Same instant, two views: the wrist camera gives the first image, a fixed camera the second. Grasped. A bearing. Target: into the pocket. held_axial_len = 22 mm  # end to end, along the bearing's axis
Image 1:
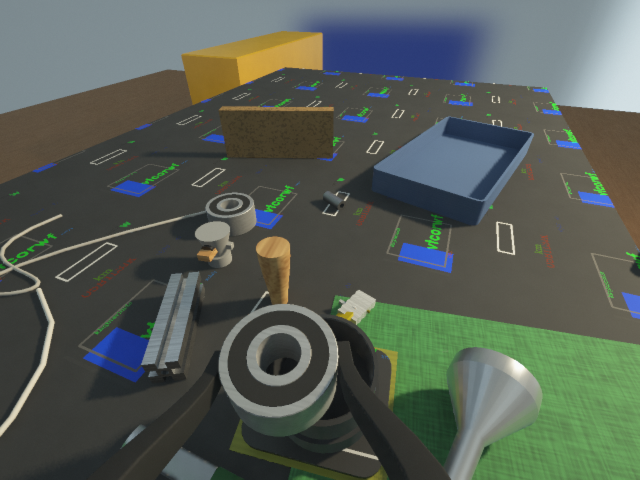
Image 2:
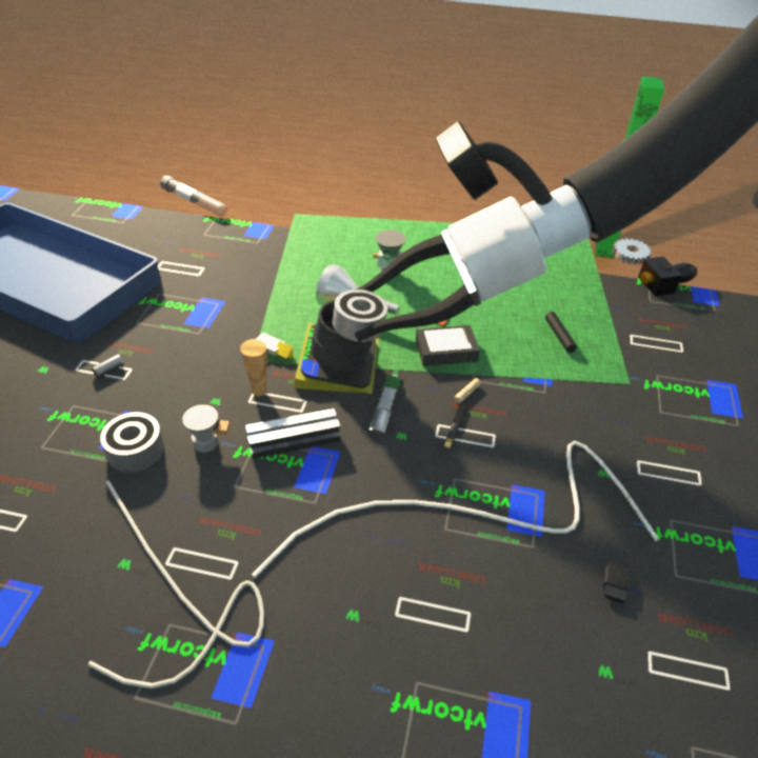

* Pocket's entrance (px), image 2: (346, 317)
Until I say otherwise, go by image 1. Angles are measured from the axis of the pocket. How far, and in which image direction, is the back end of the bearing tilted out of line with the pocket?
3° to the right
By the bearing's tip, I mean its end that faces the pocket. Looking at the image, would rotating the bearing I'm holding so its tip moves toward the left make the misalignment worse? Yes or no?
Yes
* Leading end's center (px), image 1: (283, 376)
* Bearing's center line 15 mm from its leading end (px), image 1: (280, 361)
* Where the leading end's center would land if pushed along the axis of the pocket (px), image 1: (285, 381)
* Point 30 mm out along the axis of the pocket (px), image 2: (352, 291)
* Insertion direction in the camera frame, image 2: [-0.19, 0.70, 0.69]
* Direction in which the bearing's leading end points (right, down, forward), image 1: [0.01, 0.71, 0.70]
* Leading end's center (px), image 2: (358, 324)
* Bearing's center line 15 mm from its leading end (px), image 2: (360, 311)
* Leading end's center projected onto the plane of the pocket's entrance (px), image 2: (357, 329)
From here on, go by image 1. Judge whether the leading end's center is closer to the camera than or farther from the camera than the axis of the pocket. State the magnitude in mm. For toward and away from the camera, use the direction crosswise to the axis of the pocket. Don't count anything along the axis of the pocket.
3.4 mm closer
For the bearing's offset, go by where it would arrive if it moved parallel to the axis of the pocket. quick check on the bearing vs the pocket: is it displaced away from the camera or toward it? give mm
toward the camera, 3.4 mm
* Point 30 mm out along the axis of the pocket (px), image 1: (318, 332)
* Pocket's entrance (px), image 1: (322, 363)
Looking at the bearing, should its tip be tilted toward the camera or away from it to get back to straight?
away
